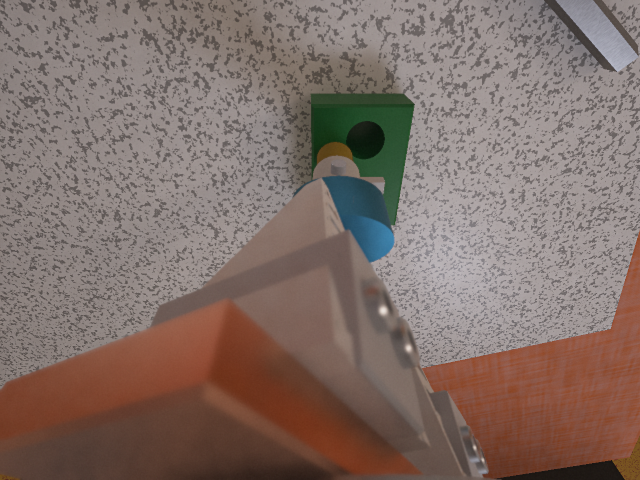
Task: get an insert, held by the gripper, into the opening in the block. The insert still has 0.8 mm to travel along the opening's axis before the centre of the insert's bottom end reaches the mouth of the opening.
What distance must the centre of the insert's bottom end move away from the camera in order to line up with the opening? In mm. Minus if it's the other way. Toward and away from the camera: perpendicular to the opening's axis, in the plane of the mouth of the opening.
-2

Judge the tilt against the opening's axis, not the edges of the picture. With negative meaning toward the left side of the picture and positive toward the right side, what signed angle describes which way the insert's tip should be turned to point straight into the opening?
-3°

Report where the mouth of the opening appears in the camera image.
[365, 140]

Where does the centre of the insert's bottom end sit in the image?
[334, 158]

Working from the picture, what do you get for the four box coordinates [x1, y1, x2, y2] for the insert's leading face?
[318, 142, 351, 173]

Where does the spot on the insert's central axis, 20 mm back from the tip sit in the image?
[336, 186]

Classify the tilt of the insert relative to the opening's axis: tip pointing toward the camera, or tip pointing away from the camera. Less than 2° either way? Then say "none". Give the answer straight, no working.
toward

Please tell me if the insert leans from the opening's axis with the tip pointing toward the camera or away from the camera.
toward

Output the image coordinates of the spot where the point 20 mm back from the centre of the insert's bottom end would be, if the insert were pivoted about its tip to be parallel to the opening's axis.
[338, 181]

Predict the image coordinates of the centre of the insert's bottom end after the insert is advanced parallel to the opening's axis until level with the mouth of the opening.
[334, 157]

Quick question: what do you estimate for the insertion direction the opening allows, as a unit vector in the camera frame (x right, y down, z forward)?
[-0.03, -0.58, 0.81]
